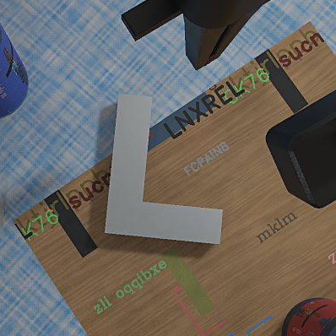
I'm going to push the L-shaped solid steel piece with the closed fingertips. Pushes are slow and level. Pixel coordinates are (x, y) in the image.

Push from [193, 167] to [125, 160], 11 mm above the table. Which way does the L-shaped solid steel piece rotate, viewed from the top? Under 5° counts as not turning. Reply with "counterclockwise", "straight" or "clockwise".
counterclockwise

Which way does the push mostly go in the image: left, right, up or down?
left
